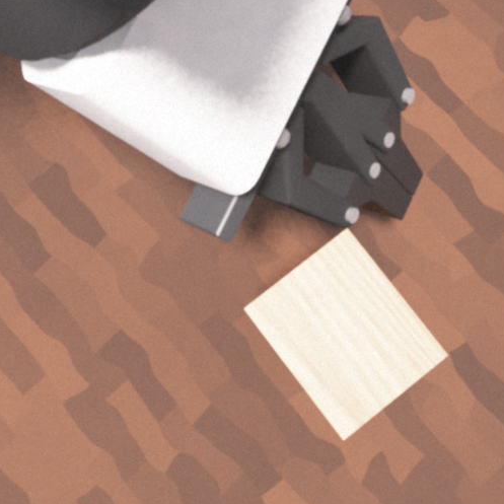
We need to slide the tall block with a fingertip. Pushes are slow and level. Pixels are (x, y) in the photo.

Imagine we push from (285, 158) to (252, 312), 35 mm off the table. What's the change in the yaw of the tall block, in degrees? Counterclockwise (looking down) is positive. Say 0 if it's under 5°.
23
